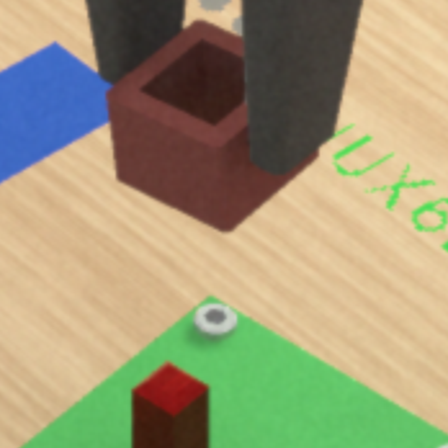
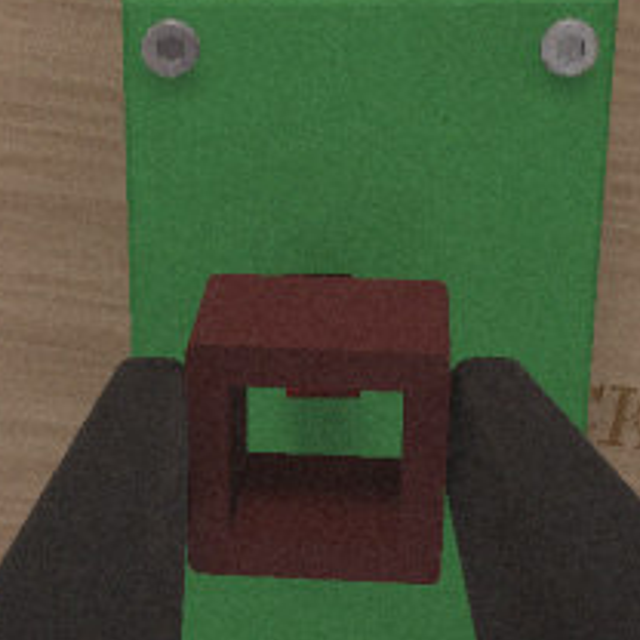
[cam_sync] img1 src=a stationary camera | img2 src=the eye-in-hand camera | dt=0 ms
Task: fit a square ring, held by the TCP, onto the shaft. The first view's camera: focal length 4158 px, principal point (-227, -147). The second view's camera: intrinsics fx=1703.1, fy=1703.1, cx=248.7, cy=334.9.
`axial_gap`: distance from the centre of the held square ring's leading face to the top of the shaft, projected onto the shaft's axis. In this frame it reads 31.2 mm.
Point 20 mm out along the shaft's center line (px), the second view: (332, 448)
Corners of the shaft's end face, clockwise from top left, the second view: (302, 349), (346, 349), (345, 390), (301, 390)
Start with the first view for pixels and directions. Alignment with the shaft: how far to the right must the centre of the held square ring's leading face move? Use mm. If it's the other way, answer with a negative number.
-6.0
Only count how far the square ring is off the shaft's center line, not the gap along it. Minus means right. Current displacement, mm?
-6.0 mm
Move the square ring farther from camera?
No
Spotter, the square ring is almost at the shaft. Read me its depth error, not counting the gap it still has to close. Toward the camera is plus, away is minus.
-9.4 mm
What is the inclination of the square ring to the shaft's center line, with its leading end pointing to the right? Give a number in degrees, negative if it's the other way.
6
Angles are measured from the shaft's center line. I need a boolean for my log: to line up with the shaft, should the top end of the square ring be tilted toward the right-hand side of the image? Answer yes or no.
yes
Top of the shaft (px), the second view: (323, 370)
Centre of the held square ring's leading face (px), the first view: (217, 168)
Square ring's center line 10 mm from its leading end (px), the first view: (211, 112)
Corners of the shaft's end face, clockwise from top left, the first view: (147, 380), (168, 363), (194, 378), (173, 396)
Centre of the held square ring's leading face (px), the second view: (325, 384)
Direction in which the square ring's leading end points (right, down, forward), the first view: [0.15, 0.81, 0.57]
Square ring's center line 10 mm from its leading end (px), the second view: (319, 436)
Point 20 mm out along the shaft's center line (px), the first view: (172, 274)
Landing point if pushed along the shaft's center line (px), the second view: (312, 270)
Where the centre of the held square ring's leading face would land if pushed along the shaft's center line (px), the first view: (214, 334)
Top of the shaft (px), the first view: (170, 379)
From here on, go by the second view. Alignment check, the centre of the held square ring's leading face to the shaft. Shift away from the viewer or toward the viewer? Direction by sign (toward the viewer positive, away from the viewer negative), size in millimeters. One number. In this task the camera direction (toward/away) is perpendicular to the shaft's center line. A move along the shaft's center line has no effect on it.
-11.2
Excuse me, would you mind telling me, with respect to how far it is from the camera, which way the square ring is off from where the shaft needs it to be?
Too near the camera
